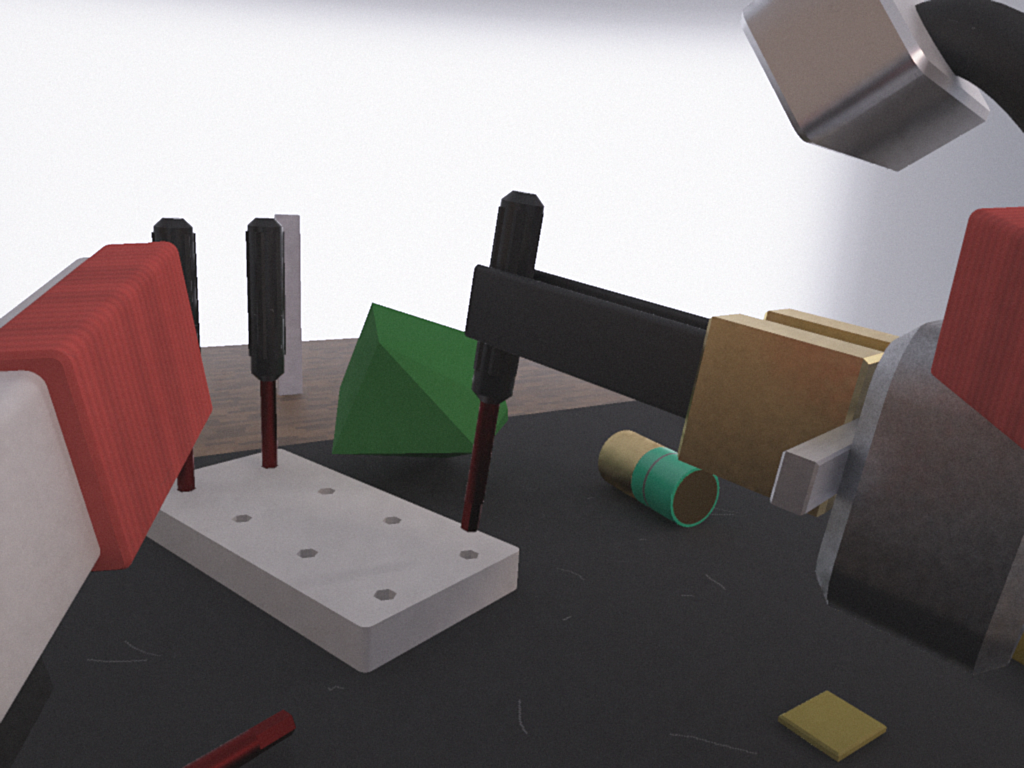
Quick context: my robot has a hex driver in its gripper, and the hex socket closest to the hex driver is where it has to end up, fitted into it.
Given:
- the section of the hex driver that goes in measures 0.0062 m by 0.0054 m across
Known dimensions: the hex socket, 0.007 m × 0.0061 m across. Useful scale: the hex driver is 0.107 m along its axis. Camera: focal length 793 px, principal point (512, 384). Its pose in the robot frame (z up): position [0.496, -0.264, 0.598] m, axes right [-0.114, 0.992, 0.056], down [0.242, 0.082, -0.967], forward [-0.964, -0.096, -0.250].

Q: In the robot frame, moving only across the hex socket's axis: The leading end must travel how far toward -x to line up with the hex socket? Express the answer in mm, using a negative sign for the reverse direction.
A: 0.3
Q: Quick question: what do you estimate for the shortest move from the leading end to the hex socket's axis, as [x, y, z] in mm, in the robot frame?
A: [-0.3, 0.1, 0.0]
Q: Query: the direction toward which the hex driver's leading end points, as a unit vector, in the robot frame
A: [-0.02, -0.11, -0.99]
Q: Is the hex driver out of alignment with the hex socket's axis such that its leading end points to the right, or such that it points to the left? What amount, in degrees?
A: Left, 6°
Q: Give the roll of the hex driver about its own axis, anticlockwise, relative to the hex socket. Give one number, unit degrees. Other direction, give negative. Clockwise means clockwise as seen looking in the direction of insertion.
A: -1
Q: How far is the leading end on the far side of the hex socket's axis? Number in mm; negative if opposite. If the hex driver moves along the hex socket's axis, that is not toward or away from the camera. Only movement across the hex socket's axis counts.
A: -0.3
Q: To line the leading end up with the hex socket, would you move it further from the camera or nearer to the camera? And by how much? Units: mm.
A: Further, 0.3 mm
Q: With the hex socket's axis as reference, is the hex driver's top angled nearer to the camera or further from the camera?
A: Nearer
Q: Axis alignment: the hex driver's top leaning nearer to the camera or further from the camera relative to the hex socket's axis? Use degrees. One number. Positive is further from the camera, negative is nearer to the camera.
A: -2
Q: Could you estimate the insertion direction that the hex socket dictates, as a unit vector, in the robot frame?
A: [0.00, 0.00, -1.00]
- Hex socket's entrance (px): (468, 554)
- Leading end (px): (469, 528)
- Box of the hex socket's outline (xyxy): [458, 550, 478, 559]
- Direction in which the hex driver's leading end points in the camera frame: [-0.16, 0.95, 0.28]
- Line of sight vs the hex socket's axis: 63°
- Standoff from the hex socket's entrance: 9.2 mm
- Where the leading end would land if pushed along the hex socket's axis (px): (468, 555)
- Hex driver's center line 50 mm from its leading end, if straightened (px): (476, 378)
